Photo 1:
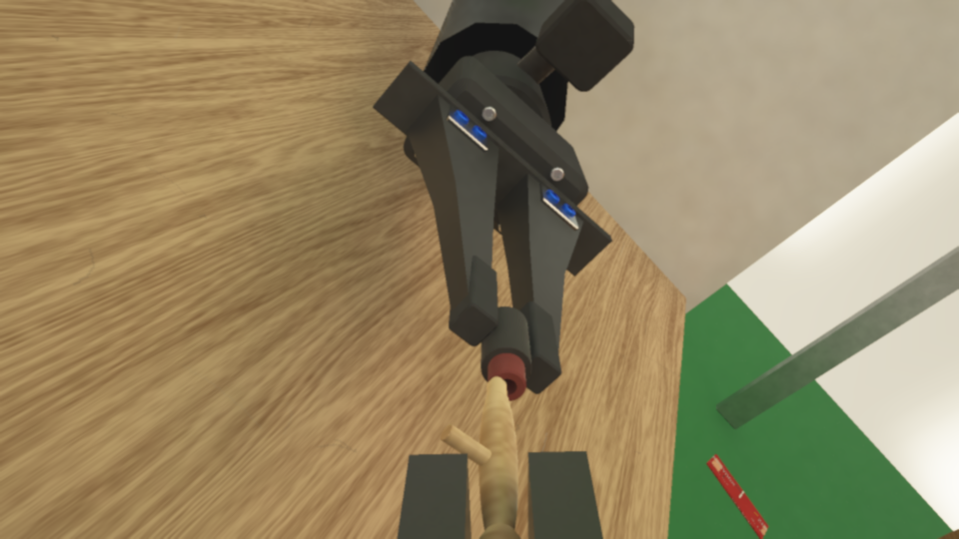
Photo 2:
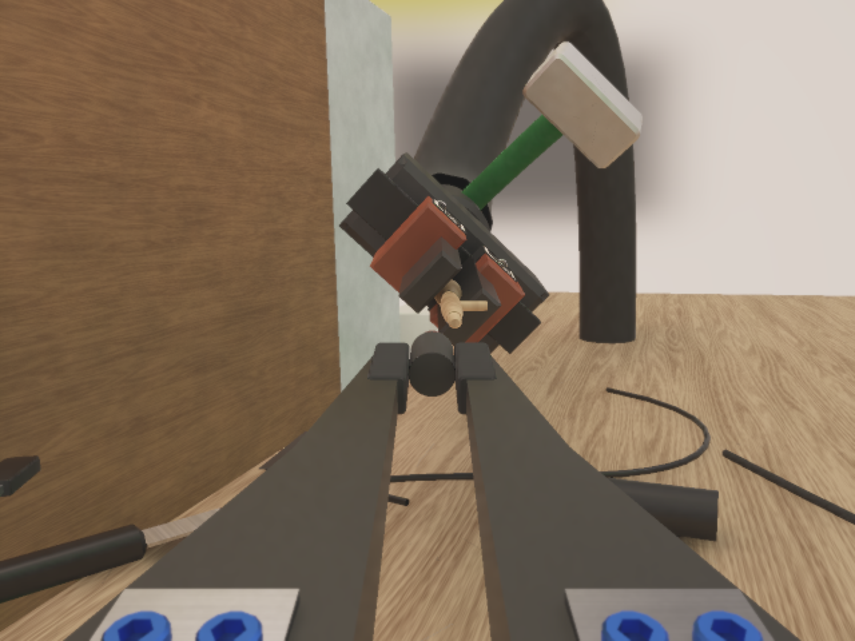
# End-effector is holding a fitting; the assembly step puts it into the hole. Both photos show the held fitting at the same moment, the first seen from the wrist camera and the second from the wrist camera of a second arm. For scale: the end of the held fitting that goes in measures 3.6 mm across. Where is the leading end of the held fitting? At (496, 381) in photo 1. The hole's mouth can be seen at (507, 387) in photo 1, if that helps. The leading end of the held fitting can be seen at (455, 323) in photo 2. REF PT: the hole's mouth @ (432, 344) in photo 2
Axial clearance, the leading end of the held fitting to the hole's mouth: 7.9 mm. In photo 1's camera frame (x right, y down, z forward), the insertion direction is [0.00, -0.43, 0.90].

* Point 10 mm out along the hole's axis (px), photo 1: (508, 418)
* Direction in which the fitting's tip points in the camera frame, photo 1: [0.00, -0.47, 0.88]
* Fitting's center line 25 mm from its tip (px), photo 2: (450, 304)
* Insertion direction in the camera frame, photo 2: [0.00, 0.26, -0.96]
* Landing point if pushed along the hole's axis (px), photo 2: (456, 331)
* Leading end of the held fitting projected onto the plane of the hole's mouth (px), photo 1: (496, 358)
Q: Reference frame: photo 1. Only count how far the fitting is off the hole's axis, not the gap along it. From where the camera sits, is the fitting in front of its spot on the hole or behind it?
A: in front
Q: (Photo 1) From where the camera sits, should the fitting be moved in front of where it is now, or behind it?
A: behind
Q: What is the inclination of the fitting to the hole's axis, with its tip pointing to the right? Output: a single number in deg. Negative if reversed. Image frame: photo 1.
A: 0
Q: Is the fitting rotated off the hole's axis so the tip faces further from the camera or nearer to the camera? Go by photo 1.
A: Nearer
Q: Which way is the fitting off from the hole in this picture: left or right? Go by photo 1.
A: left
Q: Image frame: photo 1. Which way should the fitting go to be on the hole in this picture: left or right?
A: right
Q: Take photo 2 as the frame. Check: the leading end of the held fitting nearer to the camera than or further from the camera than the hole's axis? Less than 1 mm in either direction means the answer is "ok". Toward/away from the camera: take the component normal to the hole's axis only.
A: Nearer
